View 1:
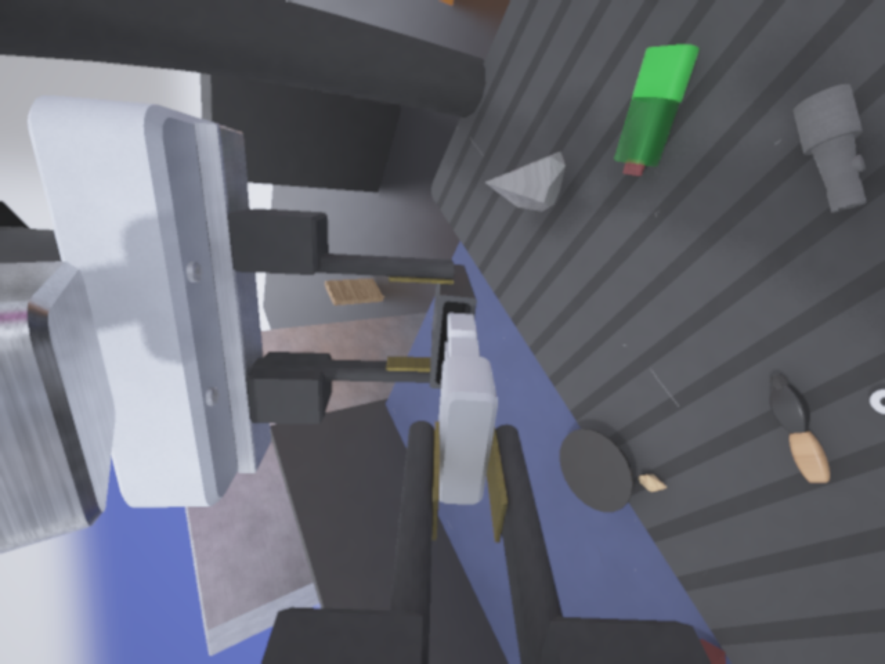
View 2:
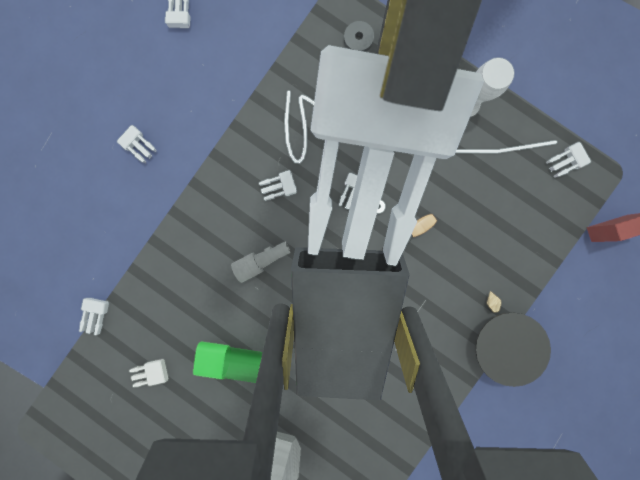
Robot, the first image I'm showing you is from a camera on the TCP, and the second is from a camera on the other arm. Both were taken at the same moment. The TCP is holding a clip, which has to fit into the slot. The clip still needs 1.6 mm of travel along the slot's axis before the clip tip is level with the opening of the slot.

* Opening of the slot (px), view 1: (452, 345)
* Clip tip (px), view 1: (457, 349)
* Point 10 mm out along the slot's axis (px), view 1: (453, 359)
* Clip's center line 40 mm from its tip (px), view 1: (464, 455)
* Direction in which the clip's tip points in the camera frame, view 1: [0.01, -0.48, 0.88]
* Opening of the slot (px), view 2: (349, 260)
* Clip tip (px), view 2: (351, 251)
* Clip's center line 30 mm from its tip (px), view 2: (385, 121)
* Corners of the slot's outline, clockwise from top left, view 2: (300, 250), (397, 254), (403, 272), (297, 267)
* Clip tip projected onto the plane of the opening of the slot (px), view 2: (351, 257)
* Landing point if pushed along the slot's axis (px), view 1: (457, 347)

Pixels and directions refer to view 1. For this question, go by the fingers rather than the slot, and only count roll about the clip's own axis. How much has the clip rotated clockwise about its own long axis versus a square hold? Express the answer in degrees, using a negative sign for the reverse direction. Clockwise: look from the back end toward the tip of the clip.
+1

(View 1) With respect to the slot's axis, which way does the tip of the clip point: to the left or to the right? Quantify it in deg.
Right, 1 deg

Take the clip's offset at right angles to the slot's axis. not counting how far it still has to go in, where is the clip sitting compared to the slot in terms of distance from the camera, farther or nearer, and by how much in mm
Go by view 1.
farther, 1 mm

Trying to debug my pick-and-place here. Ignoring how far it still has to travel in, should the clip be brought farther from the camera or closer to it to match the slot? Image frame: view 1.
Closer

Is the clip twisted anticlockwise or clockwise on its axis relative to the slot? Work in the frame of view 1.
Anticlockwise

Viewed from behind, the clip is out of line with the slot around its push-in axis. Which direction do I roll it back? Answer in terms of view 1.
Clockwise

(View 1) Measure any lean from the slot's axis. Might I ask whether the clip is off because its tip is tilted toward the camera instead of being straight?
Yes

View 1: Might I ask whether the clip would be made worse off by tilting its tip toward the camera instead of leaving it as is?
Yes
